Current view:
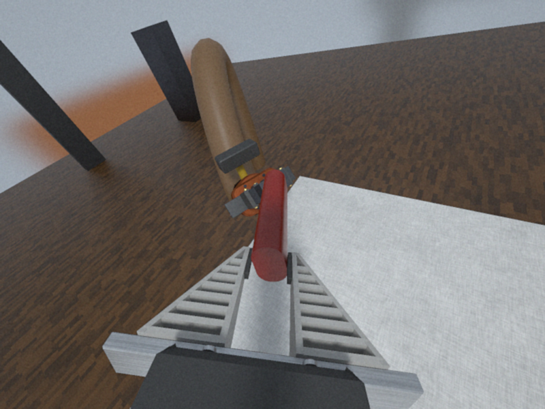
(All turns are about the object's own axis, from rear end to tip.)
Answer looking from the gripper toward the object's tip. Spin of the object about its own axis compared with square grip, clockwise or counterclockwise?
Counterclockwise
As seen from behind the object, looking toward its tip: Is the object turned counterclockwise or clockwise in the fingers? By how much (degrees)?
16.4° counterclockwise
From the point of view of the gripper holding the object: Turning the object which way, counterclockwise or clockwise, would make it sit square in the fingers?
Clockwise
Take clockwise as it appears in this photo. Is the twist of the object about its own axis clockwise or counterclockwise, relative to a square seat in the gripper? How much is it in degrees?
16.4° counterclockwise
